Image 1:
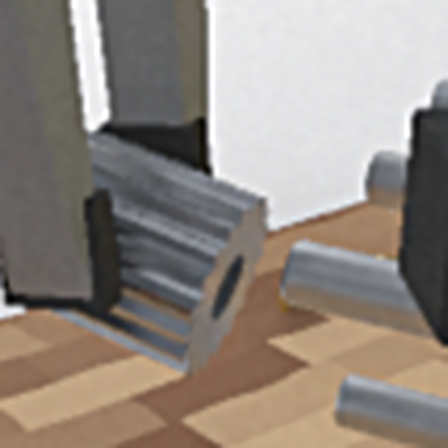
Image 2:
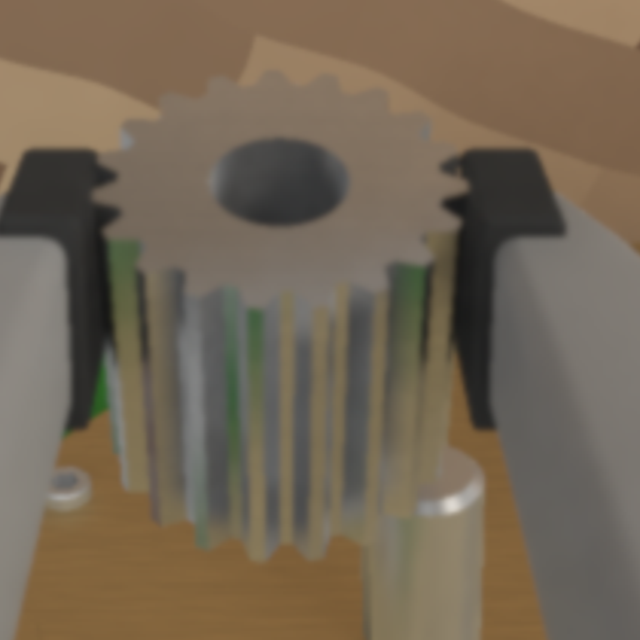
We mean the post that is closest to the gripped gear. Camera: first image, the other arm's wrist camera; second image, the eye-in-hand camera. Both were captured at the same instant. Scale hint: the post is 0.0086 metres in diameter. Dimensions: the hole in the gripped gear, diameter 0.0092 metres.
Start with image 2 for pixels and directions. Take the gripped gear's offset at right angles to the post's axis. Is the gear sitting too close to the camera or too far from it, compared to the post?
Too close
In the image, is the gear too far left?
Yes
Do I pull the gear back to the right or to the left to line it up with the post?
right
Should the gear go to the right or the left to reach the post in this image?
The right
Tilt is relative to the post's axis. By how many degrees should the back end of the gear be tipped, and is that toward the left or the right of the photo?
2°, toward the left.
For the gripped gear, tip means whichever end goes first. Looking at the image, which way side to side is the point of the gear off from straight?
Left
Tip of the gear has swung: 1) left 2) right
1
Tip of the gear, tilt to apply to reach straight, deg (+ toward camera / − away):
10°
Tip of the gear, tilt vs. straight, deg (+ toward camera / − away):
-10°
